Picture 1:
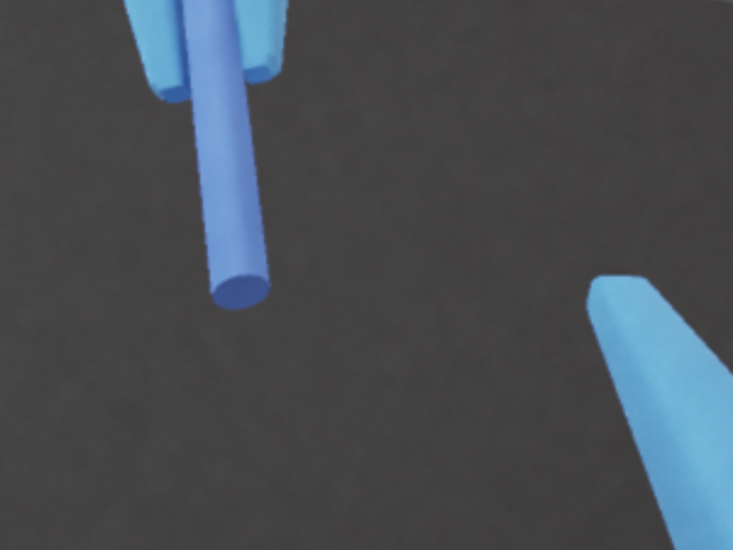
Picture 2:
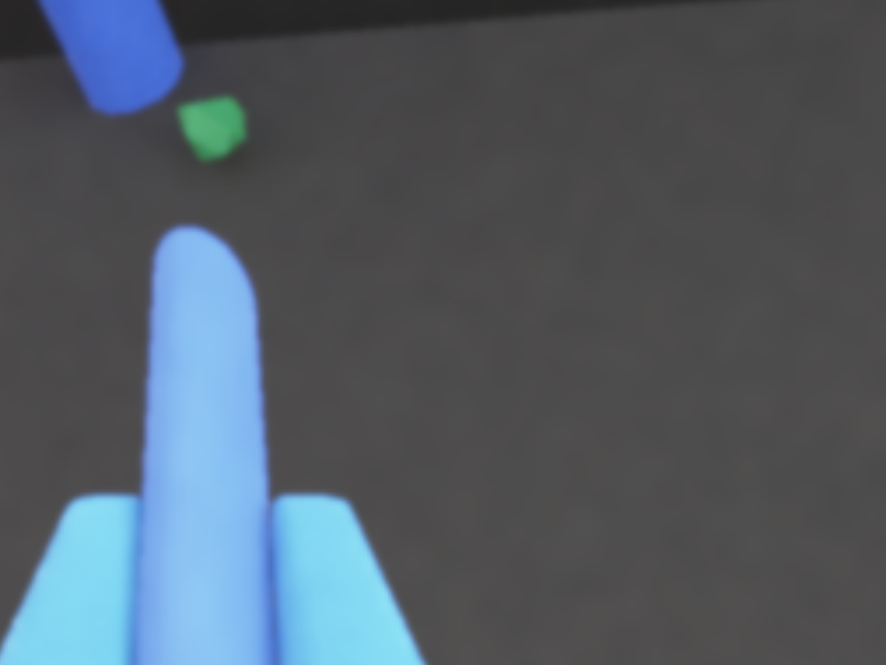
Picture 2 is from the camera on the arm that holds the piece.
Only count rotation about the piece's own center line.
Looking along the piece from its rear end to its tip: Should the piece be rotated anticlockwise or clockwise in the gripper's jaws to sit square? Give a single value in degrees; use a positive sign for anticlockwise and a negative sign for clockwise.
-21
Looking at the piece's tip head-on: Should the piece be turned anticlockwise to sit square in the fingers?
yes
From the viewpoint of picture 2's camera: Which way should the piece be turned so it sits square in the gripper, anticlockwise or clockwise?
clockwise
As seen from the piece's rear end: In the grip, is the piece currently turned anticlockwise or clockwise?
anticlockwise
